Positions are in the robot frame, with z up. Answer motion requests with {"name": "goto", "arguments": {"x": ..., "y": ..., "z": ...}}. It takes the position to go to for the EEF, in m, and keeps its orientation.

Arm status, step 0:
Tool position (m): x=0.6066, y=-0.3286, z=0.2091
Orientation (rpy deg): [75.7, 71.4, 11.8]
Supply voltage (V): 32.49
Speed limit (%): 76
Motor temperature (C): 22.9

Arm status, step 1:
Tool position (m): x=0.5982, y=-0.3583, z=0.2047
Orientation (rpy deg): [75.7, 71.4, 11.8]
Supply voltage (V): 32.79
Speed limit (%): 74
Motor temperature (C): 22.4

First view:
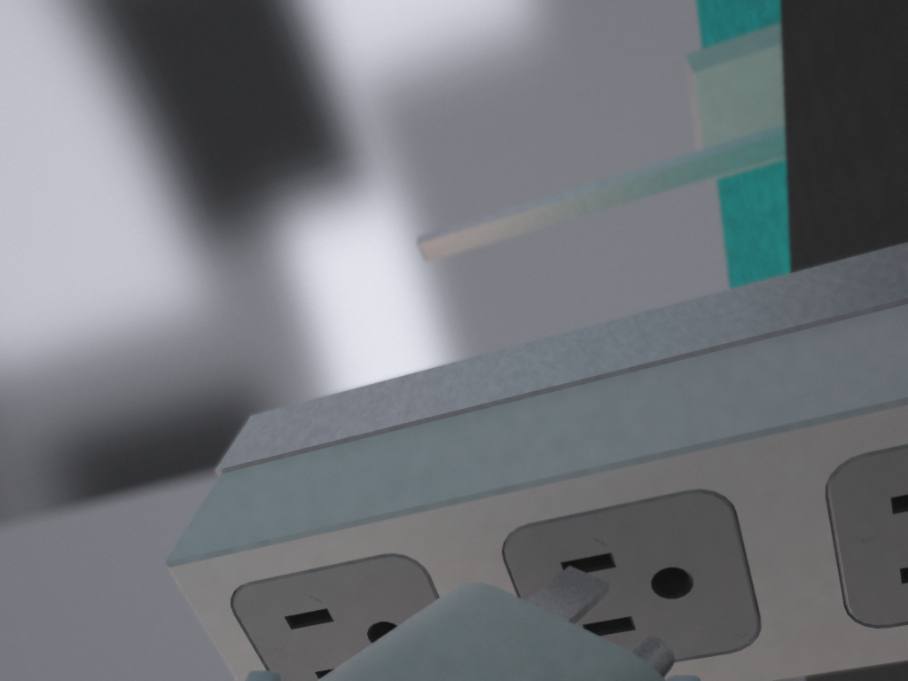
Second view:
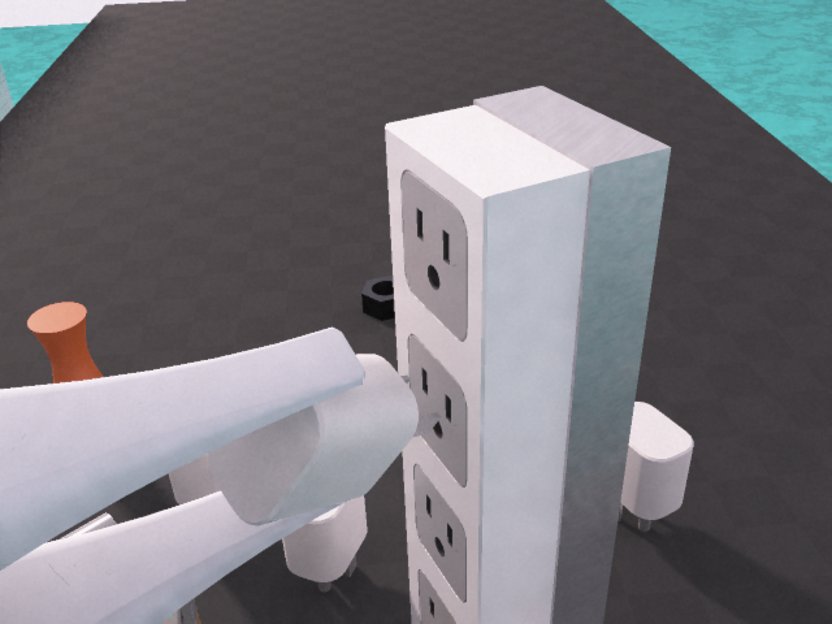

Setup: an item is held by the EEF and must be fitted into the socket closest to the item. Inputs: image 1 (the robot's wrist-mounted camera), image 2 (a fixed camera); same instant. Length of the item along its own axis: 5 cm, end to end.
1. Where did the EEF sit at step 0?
x=0.6066, y=-0.3286, z=0.2091

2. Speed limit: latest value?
74%
